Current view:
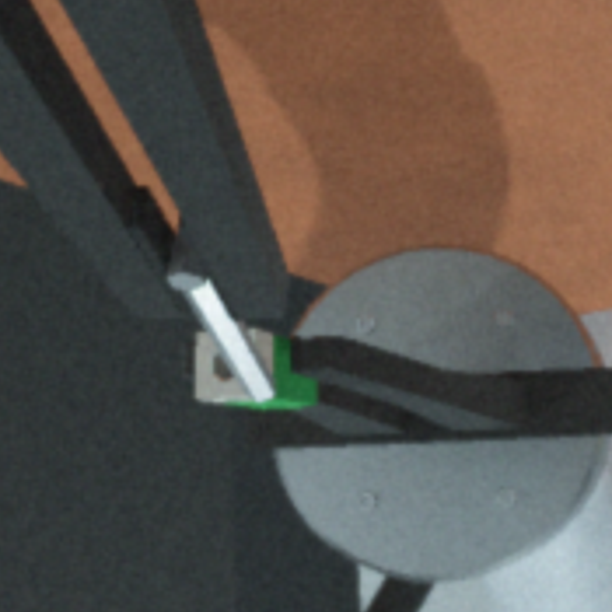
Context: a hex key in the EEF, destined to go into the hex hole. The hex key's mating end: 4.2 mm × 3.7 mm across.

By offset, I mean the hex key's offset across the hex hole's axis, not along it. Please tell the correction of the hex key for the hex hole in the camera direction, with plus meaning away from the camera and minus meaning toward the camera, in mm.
+6.0 mm

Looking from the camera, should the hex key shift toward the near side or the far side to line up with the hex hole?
Far side

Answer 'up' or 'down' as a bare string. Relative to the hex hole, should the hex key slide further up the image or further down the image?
up

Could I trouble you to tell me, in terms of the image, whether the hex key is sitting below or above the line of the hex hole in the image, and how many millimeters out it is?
Below, 2.4 mm

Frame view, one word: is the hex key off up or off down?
down

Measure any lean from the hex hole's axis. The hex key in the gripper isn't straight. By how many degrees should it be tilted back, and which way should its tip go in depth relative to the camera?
4°, tip toward the camera

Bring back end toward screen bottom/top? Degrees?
Toward screen bottom, 21°
